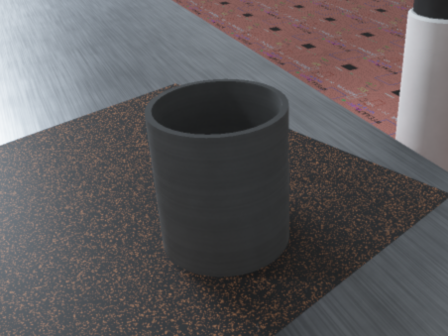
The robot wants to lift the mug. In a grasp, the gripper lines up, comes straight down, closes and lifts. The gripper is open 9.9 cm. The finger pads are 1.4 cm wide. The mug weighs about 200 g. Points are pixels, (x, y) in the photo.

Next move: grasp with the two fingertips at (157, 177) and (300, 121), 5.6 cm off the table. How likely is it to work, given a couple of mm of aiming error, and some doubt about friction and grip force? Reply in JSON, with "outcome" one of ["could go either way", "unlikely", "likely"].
{"outcome": "likely"}
